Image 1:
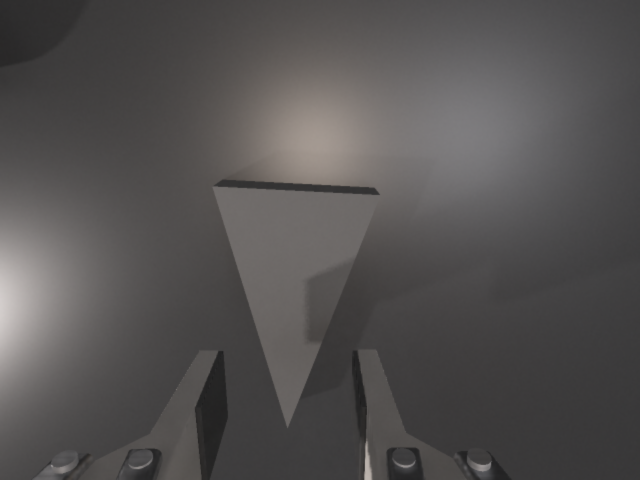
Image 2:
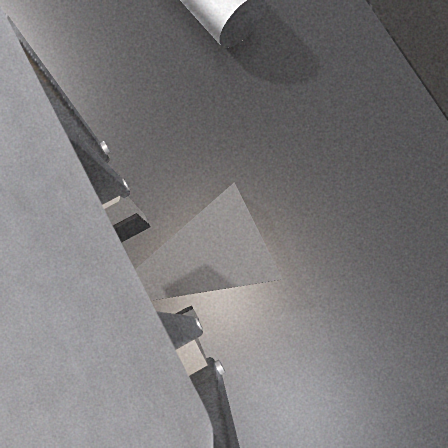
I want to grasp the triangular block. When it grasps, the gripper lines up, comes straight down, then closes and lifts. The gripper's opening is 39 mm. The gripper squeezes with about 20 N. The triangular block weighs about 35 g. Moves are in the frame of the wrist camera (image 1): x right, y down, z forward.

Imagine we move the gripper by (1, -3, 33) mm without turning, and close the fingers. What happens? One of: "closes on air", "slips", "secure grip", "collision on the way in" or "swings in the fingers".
secure grip

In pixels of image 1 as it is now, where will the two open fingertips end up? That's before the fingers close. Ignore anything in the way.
(246, 348) and (346, 348)

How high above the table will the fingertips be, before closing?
6 mm

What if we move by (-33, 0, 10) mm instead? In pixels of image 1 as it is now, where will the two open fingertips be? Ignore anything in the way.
(134, 374) and (251, 373)

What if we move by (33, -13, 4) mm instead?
(333, 340) and (455, 340)
